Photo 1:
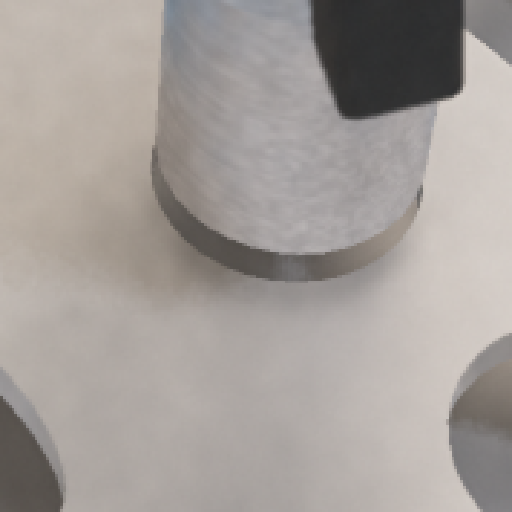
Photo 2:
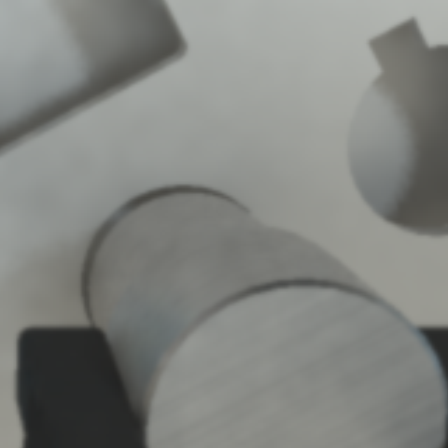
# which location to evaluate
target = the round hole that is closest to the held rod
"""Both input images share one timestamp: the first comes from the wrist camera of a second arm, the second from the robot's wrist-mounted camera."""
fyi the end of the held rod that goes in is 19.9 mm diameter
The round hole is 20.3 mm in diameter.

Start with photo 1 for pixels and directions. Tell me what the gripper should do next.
It's lined up and straight, so guide it straight in.
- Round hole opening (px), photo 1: [287, 170]
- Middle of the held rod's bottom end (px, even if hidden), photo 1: [289, 155]
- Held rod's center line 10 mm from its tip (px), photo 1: [301, 65]
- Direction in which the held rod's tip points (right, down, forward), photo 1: [-0.02, 0.67, 0.74]
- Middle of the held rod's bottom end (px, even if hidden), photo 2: [183, 285]
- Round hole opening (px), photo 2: [178, 280]
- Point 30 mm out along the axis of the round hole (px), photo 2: [241, 362]
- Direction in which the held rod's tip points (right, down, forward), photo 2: [0.01, -0.23, 0.97]
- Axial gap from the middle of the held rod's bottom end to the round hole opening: 1.9 mm
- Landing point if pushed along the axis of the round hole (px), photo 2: [180, 280]
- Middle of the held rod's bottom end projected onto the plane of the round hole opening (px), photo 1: [287, 172]
